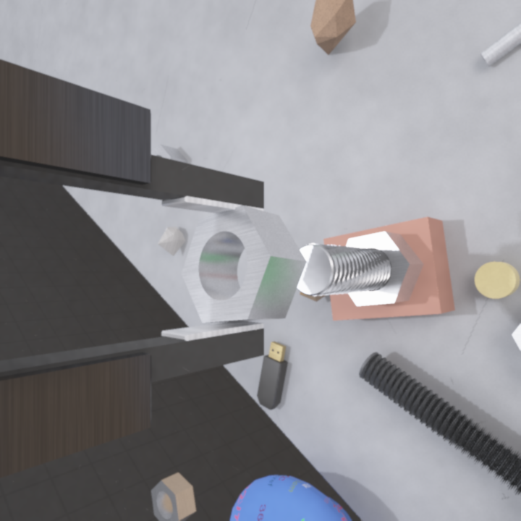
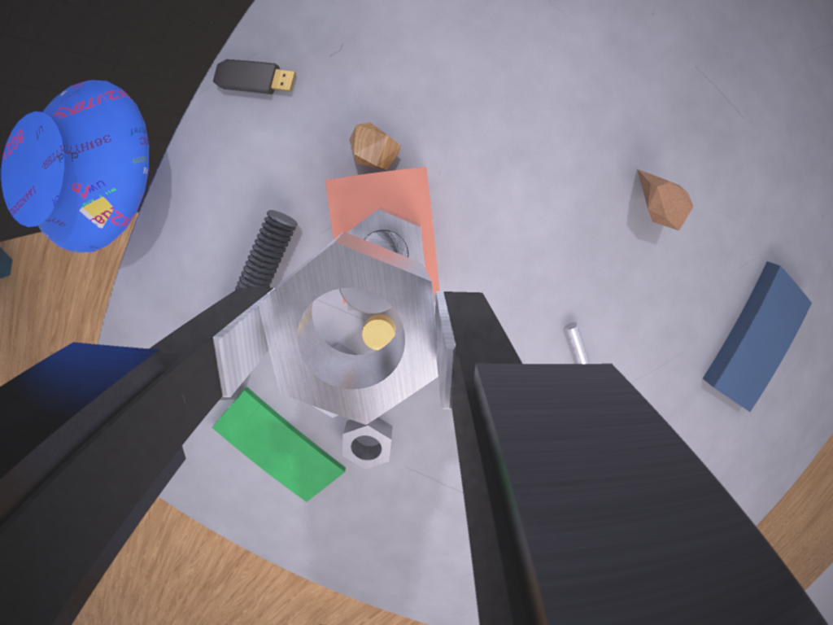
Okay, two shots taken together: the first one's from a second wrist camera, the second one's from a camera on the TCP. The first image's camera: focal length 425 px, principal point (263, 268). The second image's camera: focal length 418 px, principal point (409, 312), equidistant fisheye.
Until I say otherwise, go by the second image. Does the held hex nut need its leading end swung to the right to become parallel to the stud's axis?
yes

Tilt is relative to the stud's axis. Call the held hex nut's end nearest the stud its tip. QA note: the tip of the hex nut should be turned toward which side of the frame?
Right

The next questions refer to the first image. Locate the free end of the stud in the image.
(310, 269)

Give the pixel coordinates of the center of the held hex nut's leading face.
(260, 270)

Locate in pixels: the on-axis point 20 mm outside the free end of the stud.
(282, 270)

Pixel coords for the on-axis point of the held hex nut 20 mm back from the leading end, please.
(222, 265)

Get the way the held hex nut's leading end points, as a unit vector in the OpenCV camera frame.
[0.65, 0.08, 0.76]

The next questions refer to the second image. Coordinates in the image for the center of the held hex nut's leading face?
(356, 313)

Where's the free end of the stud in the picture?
(370, 282)

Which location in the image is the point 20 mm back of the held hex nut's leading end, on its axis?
(350, 340)

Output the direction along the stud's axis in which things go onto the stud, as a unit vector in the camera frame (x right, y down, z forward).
[0.02, -0.30, 0.95]

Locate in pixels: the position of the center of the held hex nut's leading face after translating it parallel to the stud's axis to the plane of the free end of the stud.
(370, 283)

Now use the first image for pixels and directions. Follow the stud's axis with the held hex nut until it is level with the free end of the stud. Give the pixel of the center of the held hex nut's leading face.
(310, 269)
